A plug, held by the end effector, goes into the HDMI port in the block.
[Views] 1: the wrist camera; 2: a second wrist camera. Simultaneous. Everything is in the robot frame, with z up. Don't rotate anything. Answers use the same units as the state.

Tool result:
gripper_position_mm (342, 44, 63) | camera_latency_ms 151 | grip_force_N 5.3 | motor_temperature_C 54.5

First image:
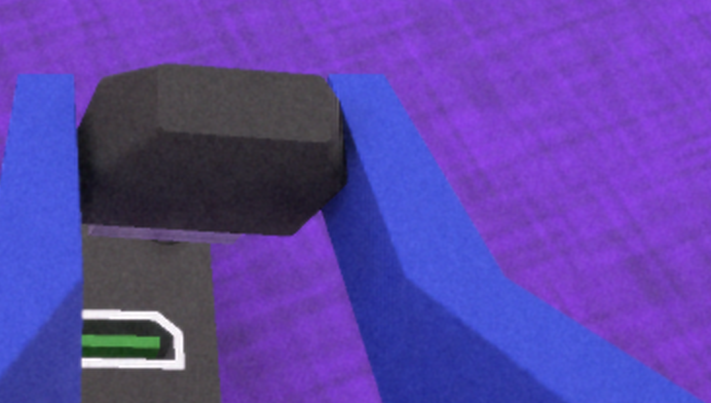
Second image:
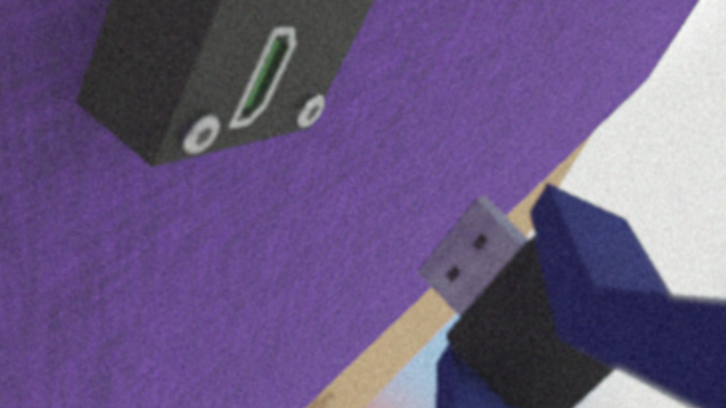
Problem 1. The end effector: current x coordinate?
342
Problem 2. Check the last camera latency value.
151 ms
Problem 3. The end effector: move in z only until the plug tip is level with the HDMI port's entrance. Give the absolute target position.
(342, 44, 28)
